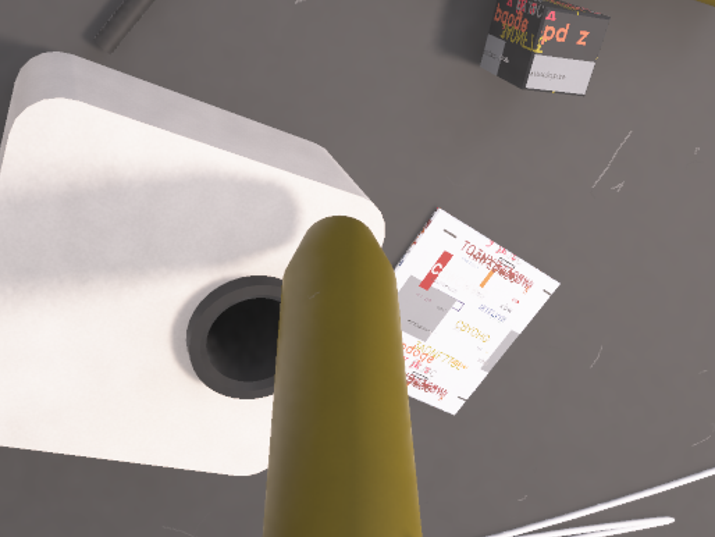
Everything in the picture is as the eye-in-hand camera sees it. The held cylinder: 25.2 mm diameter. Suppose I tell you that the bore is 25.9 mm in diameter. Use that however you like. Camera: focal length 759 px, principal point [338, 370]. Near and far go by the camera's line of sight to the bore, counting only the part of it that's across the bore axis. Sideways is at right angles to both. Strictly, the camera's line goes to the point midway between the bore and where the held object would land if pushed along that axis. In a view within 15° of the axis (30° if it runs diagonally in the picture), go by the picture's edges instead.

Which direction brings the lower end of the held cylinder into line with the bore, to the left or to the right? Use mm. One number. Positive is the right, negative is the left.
-29.3

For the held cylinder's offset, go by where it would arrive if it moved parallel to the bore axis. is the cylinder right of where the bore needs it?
yes

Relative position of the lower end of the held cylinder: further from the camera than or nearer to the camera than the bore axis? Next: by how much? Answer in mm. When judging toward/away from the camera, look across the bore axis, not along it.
nearer, 20.5 mm

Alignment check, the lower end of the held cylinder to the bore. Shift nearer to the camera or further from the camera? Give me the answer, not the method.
further

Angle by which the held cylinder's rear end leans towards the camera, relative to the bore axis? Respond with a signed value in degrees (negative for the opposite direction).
-2

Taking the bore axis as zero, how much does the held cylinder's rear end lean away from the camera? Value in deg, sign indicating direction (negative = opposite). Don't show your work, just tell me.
2

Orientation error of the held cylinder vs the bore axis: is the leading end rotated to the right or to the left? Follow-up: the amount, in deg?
right, 19°
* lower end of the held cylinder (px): [339, 247]
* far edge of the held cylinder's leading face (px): [352, 275]
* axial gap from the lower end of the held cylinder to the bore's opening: 10.6 mm
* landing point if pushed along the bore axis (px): [326, 228]
